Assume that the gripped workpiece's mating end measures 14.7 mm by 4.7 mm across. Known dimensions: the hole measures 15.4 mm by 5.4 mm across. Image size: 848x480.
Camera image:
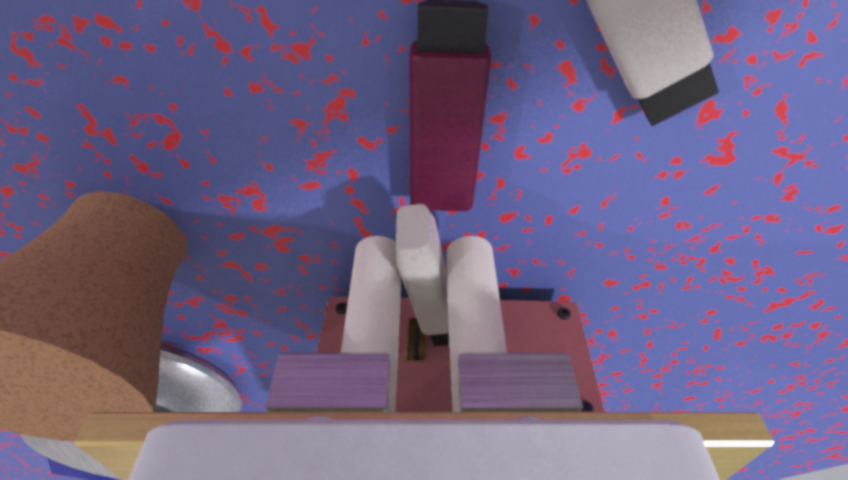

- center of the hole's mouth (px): (416, 338)
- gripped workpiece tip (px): (440, 324)
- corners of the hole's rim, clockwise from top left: (409, 318), (425, 318), (424, 360), (406, 360)
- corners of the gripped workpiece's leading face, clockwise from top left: (432, 304), (447, 303), (449, 345), (433, 346)
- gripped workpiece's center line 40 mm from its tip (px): (419, 250)
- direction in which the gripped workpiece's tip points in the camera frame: [0.16, 0.60, 0.78]
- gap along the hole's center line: 1.4 mm
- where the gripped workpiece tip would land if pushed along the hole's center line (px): (440, 327)

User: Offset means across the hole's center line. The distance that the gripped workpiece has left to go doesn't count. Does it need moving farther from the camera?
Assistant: No.

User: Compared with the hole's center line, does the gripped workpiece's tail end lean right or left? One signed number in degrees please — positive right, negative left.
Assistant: -9

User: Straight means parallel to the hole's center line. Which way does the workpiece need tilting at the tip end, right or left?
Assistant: Left

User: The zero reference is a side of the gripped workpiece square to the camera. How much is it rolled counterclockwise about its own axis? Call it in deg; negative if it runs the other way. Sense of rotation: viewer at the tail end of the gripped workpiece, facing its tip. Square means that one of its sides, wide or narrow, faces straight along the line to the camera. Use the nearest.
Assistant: -13

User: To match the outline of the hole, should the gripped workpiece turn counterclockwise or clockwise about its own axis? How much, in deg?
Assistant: clockwise, 2°

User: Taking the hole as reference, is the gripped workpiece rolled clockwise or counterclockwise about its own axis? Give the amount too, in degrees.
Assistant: counterclockwise, 2°

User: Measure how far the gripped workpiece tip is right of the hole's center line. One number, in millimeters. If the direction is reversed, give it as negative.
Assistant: 7.6

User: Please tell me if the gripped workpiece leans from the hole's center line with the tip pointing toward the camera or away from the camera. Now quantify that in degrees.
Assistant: away, 8°

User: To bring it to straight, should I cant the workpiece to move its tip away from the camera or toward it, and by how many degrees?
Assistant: Tip toward the camera, 8°
